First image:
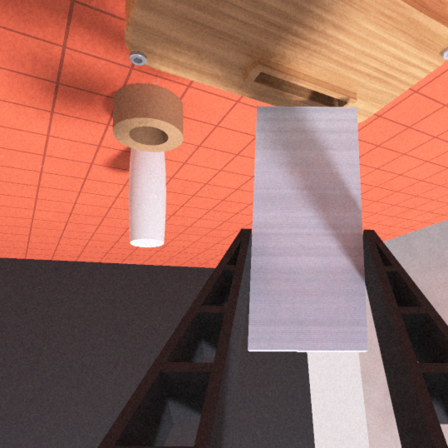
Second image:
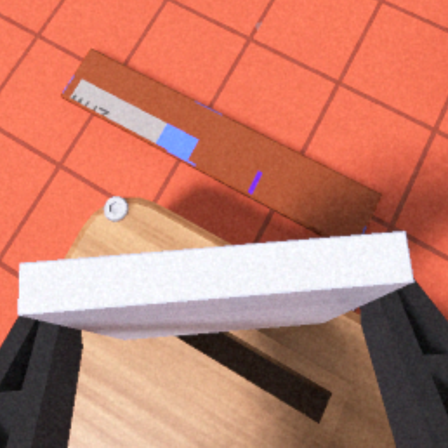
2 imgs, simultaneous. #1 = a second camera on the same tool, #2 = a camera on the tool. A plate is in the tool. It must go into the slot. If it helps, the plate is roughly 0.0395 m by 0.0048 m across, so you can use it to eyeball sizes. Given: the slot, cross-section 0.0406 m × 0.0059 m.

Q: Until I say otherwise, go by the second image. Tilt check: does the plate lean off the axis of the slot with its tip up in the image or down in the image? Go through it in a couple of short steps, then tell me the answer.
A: Tip at (222, 318)
50 mm back along its center line: (220, 301)
If it were straight, that would be at (190, 284)
The difference has a component of 16.7 px down in the image
At about 7.35 px/mm, that's 16.7 / 7.35 = 2.3 mm
Its tail end leans asin(2.3 / 50) = 3° that way, so its tip points up in the image
Final answer: up

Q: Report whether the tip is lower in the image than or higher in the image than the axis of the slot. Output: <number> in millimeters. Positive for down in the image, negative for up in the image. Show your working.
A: Tip at (222, 318), slot at (232, 352)
Gap along the axis ≈ 3.8 mm
Pushed straight in, it lands at (224, 320)
Its miss has a component of 32.5 px up in the image
Scale that way ≈ 5.5 px/mm
Offset = 32.5 / 5.5 = 5.9 mm
Final answer: -5.9

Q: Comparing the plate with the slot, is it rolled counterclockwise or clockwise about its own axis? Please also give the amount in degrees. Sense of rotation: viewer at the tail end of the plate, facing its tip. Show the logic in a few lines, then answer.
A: Across its tip, its midline runs from (123, 326) to (321, 310)
Matched to the slot, that would run from (137, 268) to (312, 371)
So it's rolled about 33° counterclockwise
Final answer: counterclockwise, 33 deg

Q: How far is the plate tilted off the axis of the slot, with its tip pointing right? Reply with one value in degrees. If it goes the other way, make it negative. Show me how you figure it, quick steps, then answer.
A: Tip at (222, 318)
50 mm back along its center line: (220, 301)
If it were straight, that would be at (190, 284)
The difference has a component of 29.5 px right
At about 6.74 px/mm, that's 29.5 / 6.74 = 4.4 mm
Its tail end leans asin(4.4 / 50) = 5° that way, so its tip points left
Final answer: -5
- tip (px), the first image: (306, 110)
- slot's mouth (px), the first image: (303, 92)
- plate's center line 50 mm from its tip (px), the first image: (307, 227)
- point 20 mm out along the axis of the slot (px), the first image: (307, 139)
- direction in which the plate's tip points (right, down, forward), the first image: [0.00, -0.96, 0.29]
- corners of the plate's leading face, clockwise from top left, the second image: (123, 313), (319, 296), (322, 323), (124, 340)
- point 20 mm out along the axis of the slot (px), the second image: (223, 345)
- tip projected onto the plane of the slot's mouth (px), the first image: (305, 101)

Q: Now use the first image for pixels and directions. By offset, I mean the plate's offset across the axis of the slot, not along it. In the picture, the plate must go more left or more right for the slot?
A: More left
